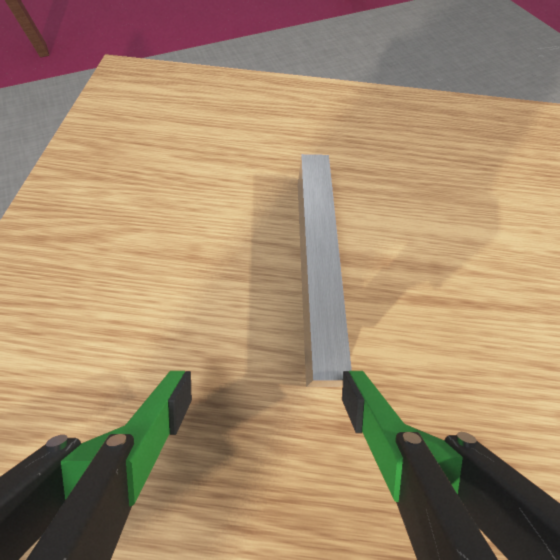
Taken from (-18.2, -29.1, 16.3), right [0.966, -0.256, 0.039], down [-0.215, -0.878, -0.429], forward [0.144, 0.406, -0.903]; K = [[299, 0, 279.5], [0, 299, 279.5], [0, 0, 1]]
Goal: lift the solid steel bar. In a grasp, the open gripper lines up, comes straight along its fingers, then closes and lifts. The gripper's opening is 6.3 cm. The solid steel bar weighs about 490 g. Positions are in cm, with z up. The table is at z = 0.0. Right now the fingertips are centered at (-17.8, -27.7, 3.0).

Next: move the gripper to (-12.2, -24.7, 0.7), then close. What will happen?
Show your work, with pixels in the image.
Open fingertips: (296, 307) and (408, 308)
Their height above the table: 0.7 cm
Way in: clear.
The fingers overlap it by 2.8 cm from their tips.
Width at the pads: 2.0 cm
Once gripped, the pads press on it head-on.
Weight: about 490 g
Center of mass: (318, 259)
The pads can hold that.
Answer: It's held firmly, and lifts cleanly.

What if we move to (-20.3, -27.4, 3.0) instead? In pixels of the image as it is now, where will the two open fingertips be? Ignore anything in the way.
(129, 394) and (284, 394)

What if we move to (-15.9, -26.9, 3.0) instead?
(234, 353) and (377, 354)

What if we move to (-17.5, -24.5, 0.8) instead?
(199, 325) and (317, 326)
